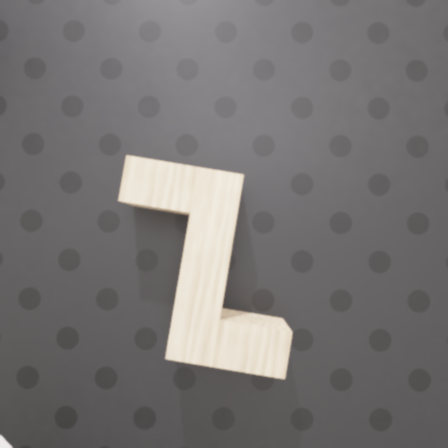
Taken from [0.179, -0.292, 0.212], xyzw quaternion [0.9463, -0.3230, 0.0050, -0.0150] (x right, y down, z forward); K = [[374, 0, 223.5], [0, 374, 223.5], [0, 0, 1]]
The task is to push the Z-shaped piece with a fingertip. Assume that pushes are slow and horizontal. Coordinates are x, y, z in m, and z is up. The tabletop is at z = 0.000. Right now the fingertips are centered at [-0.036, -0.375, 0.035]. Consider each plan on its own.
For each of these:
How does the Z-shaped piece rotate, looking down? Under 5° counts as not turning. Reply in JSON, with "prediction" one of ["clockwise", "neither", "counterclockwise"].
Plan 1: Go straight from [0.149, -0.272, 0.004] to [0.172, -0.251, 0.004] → {"prediction": "clockwise"}
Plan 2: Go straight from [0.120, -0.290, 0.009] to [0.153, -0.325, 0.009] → {"prediction": "counterclockwise"}
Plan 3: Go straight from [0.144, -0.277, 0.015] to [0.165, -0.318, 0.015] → {"prediction": "counterclockwise"}
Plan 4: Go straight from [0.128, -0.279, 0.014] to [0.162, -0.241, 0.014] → {"prediction": "clockwise"}
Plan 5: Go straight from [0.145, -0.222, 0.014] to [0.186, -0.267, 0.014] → {"prediction": "clockwise"}
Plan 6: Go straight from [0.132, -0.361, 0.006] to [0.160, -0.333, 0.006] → {"prediction": "counterclockwise"}
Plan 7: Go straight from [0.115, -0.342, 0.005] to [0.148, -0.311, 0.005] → {"prediction": "neither"}
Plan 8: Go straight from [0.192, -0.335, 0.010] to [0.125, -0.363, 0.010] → {"prediction": "clockwise"}
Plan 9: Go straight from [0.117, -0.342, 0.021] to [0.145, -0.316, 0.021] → {"prediction": "neither"}
